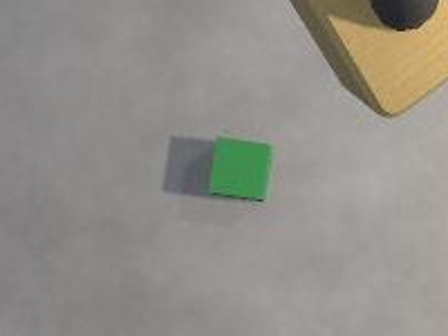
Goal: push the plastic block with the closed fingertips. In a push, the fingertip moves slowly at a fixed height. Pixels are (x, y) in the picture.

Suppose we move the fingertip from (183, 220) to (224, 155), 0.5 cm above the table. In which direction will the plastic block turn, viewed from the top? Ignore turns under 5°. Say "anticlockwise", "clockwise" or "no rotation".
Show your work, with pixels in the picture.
In the picture, it goes mostly up.
The center of mass is at (241, 170).
The push's line passes left of the center of mass.
Pushing up, left of the center of mass, turns it clockwise.
Answer: clockwise
